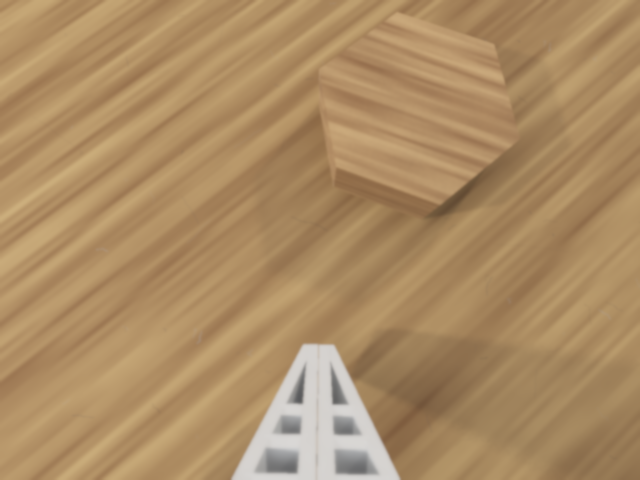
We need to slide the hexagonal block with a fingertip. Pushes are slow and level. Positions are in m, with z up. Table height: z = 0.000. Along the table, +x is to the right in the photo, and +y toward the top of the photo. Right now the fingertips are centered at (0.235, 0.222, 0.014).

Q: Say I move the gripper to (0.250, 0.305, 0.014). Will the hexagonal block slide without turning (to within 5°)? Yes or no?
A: No
